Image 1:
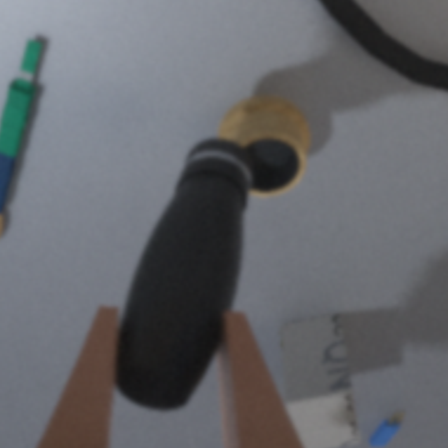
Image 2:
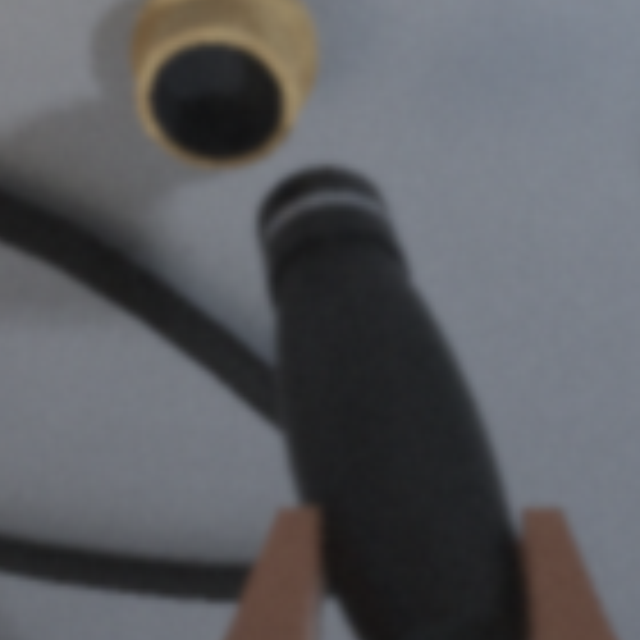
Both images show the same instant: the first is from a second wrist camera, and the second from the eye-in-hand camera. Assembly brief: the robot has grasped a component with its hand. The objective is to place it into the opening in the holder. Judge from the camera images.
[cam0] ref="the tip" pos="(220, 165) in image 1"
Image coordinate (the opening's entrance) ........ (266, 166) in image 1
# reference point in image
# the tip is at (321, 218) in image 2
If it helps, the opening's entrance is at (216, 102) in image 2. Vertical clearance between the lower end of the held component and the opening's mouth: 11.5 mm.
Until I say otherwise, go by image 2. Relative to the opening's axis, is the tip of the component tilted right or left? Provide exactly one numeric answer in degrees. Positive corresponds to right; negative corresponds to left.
-9
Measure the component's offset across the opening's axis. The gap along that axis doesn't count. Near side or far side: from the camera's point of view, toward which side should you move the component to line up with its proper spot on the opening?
Near side
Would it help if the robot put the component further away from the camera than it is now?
No
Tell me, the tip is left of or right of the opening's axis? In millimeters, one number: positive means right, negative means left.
11.9
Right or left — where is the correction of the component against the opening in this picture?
Left
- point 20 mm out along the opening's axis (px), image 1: (272, 223)
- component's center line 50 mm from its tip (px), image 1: (163, 355)
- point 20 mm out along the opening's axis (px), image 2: (200, 205)
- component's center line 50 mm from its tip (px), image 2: (433, 594)
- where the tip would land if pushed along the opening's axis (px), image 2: (321, 160)
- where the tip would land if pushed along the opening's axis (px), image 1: (220, 134)
